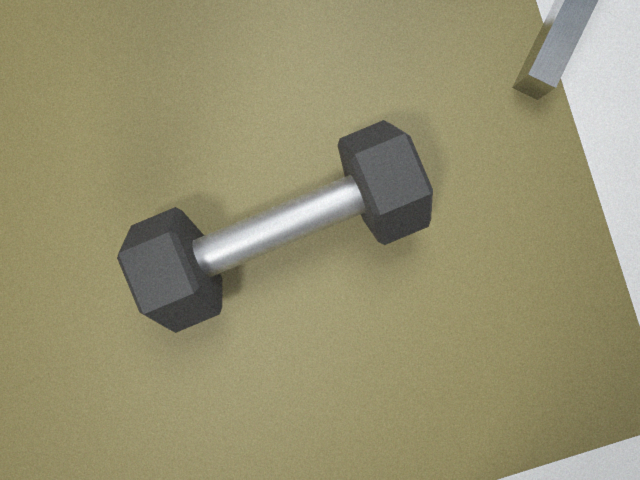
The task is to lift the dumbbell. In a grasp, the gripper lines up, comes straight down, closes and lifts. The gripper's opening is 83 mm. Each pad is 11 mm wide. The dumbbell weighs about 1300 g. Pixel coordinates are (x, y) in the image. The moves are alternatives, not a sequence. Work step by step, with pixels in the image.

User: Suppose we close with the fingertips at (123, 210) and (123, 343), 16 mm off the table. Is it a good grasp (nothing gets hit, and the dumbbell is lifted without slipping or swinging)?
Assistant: Way in: clear.
Between the pads: nothing. They close 4 mm to the side of it.
Answer: No

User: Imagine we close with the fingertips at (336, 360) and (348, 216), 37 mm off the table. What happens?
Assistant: Way in: a finger hits the dumbbell at (340, 200).
Answer: A finger hits the dumbbell on the way in.
